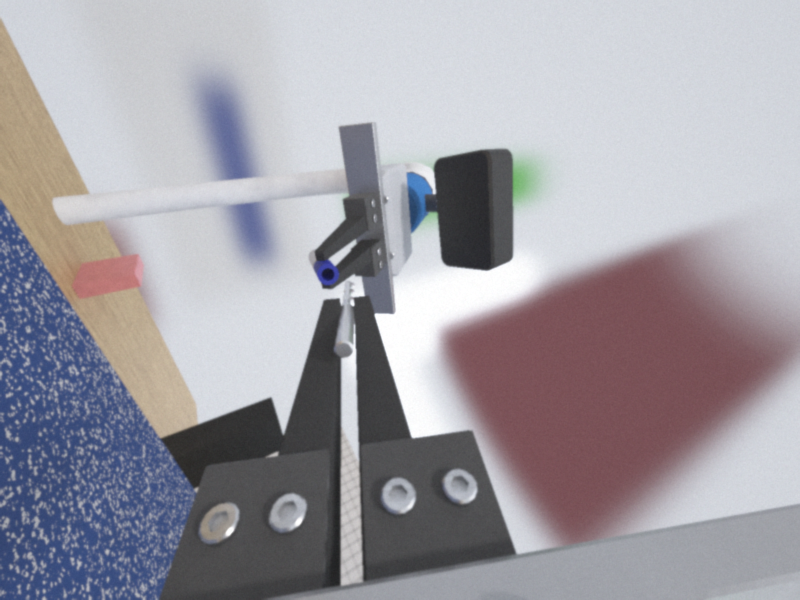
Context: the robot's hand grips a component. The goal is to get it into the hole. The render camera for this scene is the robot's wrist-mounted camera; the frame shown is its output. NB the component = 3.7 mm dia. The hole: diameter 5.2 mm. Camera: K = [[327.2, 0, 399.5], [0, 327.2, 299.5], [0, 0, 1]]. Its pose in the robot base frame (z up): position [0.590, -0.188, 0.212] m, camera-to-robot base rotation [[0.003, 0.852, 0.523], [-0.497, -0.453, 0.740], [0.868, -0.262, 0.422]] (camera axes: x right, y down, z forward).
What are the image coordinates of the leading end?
(350, 283)
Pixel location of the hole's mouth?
(328, 274)
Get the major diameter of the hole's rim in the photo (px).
13 px
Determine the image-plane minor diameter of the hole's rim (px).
13 px
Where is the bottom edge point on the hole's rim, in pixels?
(328, 280)
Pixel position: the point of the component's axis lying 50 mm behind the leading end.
(345, 336)
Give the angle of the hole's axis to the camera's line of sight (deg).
13°
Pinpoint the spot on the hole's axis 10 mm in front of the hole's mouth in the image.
(331, 279)
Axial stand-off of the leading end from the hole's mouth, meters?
Unclear when looking along the axis: about 0.014 to 0.028 m. A side view would help.
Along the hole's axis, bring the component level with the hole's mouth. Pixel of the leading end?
(341, 273)
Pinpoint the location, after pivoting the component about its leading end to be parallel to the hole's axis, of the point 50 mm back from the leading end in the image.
(393, 335)
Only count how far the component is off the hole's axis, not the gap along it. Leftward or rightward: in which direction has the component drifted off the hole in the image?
Rightward
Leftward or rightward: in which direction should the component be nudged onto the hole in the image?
Leftward
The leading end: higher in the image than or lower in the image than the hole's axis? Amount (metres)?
0.000 m
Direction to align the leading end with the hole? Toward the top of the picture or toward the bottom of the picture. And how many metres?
0.000 m
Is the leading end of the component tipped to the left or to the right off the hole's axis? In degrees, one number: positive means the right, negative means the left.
12
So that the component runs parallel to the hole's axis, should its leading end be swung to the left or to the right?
left
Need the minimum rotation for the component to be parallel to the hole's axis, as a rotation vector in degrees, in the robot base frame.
[-12, 3, 2]
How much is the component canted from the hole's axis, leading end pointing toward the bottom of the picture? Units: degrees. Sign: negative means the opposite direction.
1
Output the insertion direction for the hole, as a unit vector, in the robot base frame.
[0.24, 0.96, 0.17]
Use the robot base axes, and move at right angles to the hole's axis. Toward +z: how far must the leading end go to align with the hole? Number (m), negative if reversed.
-0.005
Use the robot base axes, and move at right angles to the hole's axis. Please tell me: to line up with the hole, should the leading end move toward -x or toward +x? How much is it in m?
0.000 m
